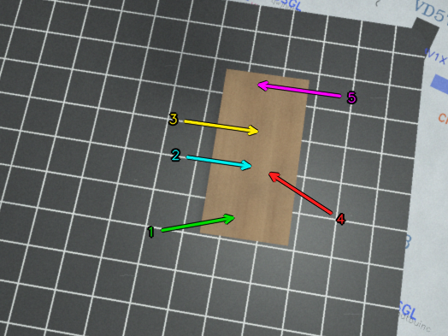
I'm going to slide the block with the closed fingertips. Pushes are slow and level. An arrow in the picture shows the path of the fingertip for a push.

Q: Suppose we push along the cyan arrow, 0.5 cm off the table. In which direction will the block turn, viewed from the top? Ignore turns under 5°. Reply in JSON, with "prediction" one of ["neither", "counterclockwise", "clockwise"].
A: {"prediction": "neither"}
